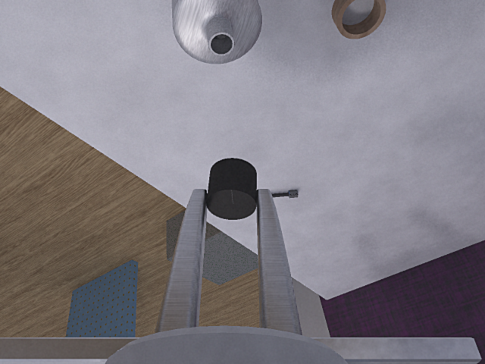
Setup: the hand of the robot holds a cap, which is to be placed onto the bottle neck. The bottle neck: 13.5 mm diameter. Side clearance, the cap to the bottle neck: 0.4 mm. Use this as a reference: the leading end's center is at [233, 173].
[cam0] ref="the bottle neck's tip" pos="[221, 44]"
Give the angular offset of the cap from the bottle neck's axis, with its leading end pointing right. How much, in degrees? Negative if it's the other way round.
10
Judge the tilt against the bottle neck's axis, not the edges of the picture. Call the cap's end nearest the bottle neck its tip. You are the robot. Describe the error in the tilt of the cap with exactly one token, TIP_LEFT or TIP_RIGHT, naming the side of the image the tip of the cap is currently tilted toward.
TIP_RIGHT
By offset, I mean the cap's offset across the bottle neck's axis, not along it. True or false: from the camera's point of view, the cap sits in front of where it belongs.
False
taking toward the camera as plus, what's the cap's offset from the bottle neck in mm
-1.3 mm
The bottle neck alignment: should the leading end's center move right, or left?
right
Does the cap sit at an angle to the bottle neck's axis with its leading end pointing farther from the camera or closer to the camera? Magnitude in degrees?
1° farther
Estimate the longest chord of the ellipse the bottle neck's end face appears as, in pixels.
27
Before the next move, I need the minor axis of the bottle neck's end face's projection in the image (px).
24
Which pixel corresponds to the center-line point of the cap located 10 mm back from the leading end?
[232, 194]
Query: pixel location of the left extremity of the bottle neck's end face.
[208, 46]
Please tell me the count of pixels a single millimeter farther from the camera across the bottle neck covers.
1.8
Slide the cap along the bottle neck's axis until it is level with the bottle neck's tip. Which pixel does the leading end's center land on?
[213, 48]
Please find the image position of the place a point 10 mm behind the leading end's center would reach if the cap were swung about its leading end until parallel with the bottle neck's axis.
[236, 194]
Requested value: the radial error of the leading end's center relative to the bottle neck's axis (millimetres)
4.6
